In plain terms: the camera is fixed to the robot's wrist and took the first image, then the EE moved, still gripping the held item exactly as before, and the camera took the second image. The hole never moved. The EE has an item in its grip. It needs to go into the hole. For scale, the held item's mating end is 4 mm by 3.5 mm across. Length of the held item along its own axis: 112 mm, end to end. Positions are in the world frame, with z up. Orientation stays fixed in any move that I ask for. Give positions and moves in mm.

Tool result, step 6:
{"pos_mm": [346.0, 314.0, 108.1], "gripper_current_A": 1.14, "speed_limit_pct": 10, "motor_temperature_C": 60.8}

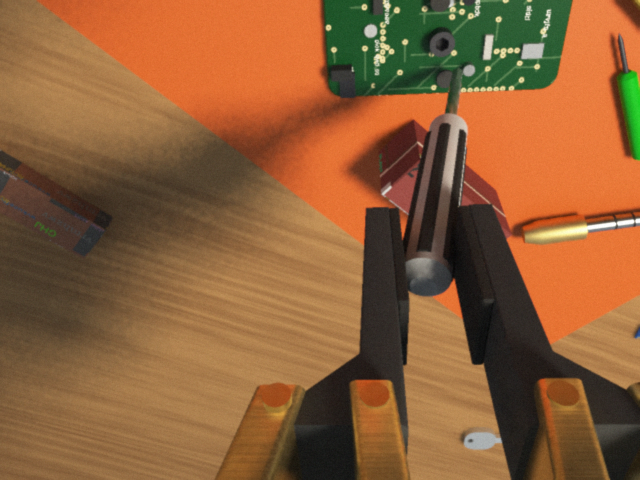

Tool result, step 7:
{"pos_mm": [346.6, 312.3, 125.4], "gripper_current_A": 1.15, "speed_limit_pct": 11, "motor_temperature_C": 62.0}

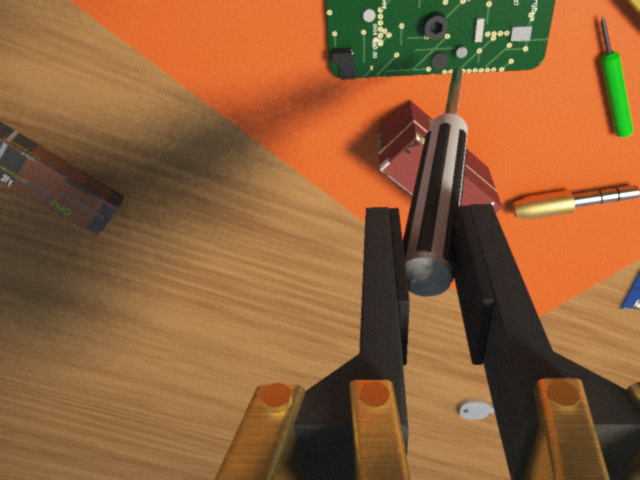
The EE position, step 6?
[346.0, 314.0, 108.1]
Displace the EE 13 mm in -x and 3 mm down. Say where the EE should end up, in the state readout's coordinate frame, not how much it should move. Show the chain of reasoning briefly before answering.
Now at [346.6, 312.3, 125.4]
Move by [-13.0, 0.0, -3.0]
x: 346.6 - 13.0 = 333.6
y: 312.3 + 0.0 = 312.3
z: 125.4 - 3.0 = 122.4
So: [333.6, 312.3, 122.4]
